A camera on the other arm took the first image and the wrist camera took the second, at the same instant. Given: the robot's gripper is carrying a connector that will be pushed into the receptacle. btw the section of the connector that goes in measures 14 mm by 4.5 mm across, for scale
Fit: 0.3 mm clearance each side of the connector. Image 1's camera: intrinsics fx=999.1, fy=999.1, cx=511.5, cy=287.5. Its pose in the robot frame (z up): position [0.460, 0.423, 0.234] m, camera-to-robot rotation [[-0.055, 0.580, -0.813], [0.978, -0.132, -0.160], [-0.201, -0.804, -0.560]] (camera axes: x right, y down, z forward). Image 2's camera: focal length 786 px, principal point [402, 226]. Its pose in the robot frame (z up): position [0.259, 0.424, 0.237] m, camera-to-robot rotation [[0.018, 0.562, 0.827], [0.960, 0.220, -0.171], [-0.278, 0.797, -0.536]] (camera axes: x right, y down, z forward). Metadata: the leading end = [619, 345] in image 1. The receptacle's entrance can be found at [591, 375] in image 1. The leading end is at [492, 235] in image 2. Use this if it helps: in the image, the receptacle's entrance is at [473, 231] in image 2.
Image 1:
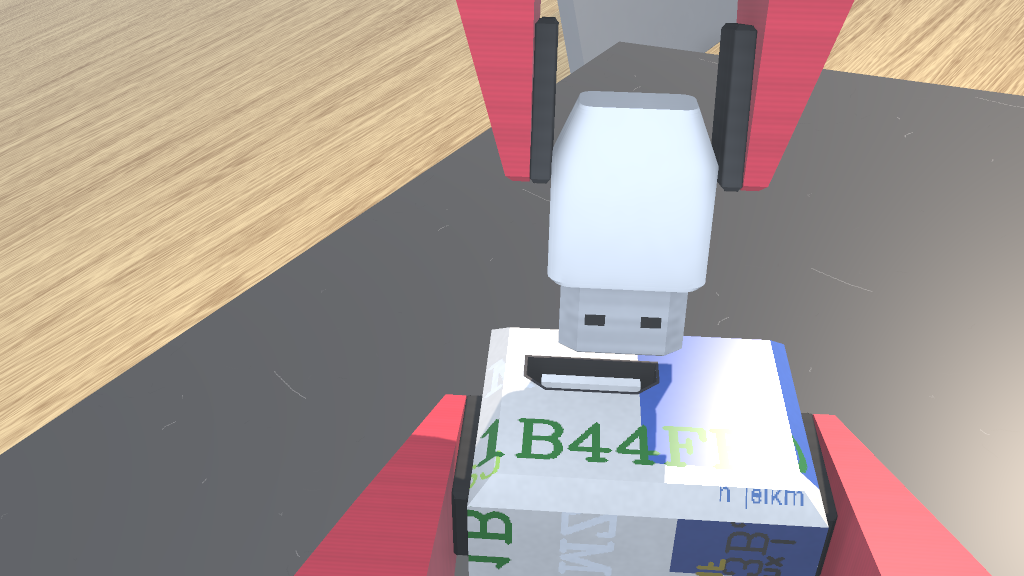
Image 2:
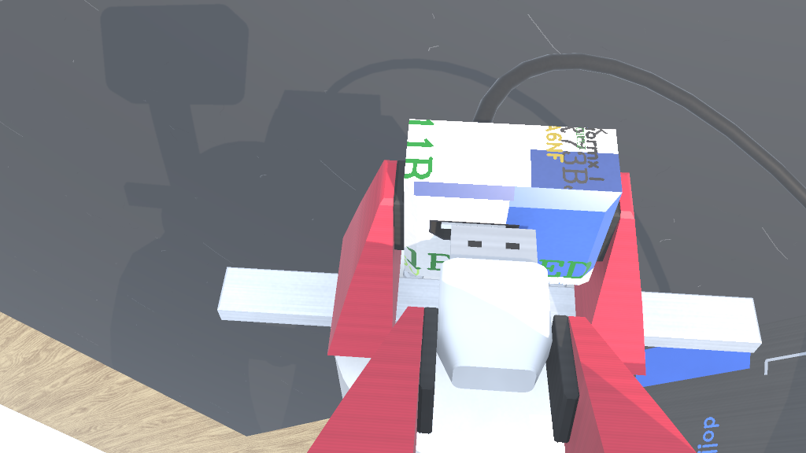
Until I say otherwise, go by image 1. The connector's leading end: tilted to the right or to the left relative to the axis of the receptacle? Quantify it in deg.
1 degree right
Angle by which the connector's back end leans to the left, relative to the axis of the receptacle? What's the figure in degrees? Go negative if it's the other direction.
1
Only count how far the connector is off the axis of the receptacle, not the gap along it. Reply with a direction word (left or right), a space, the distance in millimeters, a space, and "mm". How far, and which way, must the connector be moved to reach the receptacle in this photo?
left 2.9 mm
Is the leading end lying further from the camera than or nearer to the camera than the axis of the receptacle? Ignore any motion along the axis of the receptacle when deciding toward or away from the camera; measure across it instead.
Further
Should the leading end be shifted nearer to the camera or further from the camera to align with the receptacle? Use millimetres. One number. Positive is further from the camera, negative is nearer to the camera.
-2.9
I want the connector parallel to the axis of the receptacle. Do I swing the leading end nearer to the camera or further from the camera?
Further
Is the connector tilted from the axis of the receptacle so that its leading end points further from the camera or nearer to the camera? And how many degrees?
9 degrees nearer
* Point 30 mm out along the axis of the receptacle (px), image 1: [608, 136]
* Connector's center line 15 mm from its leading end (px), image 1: [628, 223]
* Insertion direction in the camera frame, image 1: [-0.01, 0.81, 0.58]
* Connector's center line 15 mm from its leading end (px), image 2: [492, 305]
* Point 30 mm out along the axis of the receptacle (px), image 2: [469, 394]
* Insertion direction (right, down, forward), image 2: [0.07, -0.83, 0.56]
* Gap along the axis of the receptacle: 2.3 mm
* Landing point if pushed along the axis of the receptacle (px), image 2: [492, 224]
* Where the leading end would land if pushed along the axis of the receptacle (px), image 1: [618, 360]
